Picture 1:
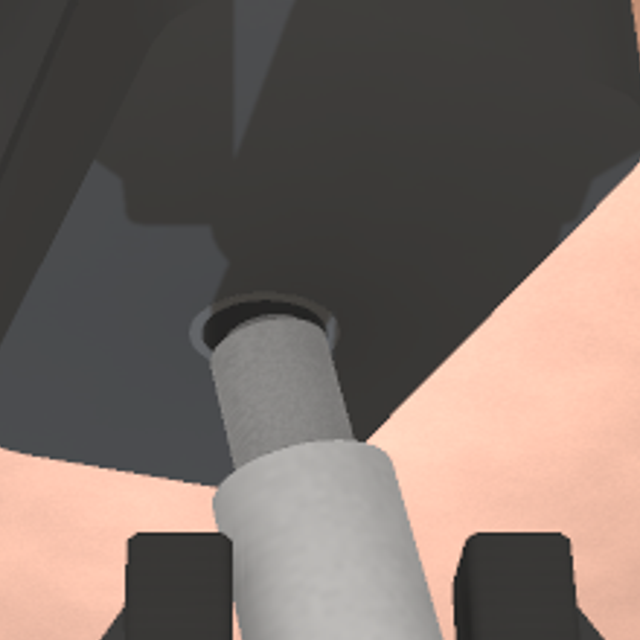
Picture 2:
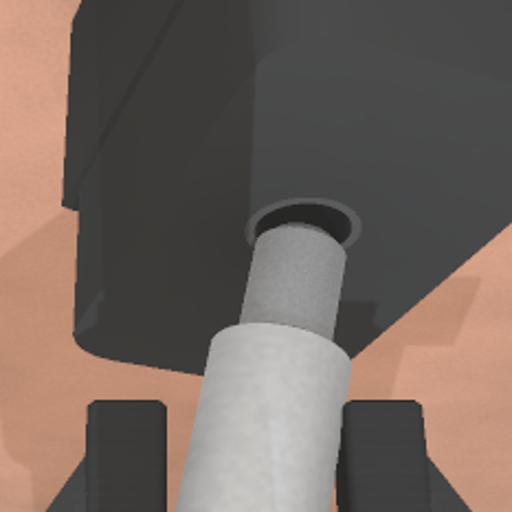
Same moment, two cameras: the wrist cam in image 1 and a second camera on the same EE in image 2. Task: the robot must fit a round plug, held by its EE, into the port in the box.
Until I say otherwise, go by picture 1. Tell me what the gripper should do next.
Swing the round plug's back end 12° left, pivoting on its leading end. Shift the round plug 0.7 mm farther from the camera. Then push it straight in.
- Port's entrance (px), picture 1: (264, 333)
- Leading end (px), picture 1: (264, 338)
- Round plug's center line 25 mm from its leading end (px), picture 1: (335, 617)
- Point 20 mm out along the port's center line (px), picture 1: (266, 558)
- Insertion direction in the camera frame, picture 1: [0.00, -0.88, 0.47]
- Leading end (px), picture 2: (302, 240)
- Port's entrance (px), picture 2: (302, 230)
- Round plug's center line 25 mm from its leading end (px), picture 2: (261, 458)
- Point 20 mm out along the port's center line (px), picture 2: (313, 403)
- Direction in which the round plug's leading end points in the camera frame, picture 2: [0.20, -0.87, 0.44]
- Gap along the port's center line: 0.8 mm
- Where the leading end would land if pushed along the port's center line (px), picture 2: (302, 233)
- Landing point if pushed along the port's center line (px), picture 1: (264, 329)

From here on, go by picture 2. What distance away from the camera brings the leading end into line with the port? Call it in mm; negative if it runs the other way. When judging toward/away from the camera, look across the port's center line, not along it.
-0.7

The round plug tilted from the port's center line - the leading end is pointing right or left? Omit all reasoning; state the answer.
Right

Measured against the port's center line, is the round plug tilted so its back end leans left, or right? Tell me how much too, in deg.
Left, 12°
